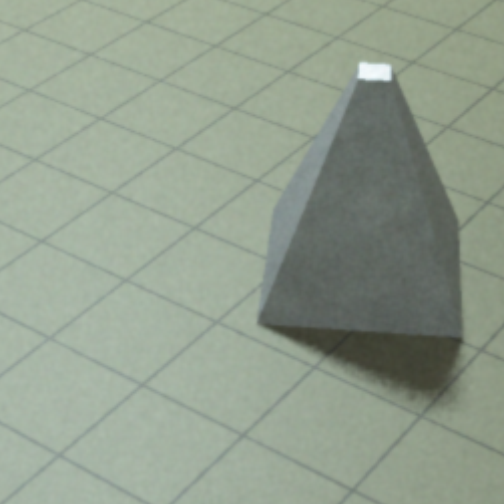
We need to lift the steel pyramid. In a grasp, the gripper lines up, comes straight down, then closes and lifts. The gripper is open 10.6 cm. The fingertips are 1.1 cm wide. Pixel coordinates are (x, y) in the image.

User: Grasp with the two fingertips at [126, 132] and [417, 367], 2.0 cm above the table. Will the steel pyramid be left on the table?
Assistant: Yes
